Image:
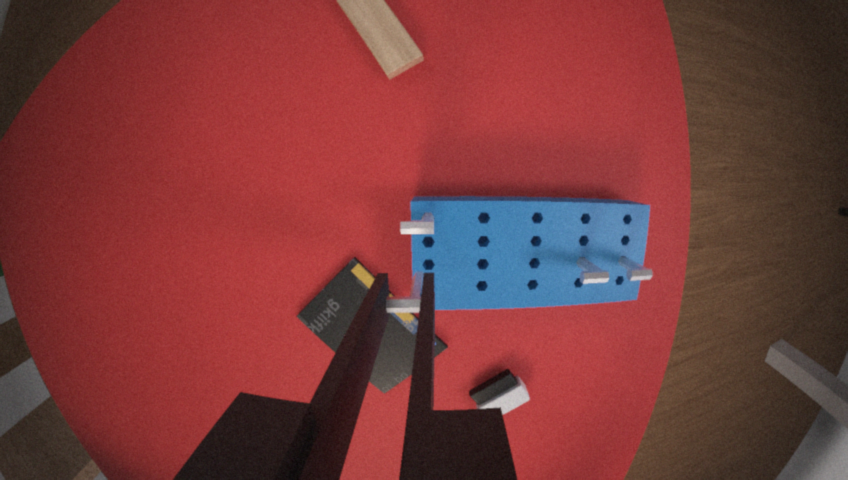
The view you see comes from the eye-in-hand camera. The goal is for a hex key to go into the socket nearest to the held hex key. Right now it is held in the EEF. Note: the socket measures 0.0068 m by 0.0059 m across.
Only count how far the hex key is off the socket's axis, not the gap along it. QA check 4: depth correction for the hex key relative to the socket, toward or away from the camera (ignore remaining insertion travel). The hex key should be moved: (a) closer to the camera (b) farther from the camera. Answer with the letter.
a

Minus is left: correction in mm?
3.7 mm

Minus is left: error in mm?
-3.7 mm
